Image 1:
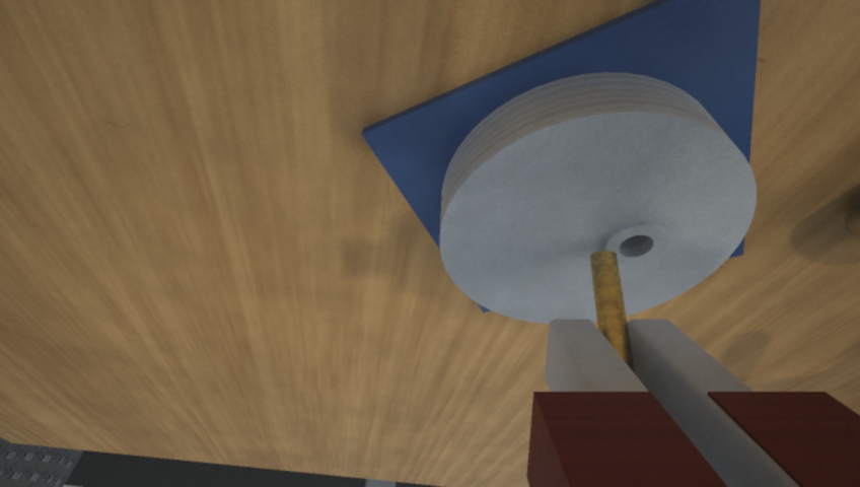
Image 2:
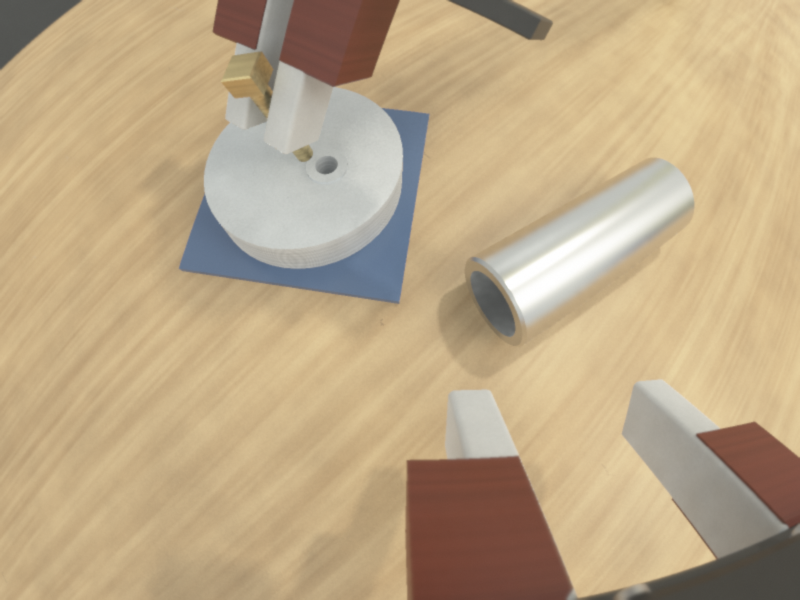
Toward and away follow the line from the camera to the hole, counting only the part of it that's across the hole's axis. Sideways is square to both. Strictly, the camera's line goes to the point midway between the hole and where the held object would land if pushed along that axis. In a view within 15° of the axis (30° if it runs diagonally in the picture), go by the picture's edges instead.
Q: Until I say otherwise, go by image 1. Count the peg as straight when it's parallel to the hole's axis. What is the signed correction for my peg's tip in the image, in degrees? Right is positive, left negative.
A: -9°
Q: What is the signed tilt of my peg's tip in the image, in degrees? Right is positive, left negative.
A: 9°
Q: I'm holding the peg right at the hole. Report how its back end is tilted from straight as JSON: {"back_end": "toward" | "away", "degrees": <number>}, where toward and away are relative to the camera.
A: {"back_end": "away", "degrees": 8}
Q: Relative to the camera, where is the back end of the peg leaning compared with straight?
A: Away from the camera
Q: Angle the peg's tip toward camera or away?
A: away
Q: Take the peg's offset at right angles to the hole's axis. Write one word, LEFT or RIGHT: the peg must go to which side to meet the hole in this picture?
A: RIGHT
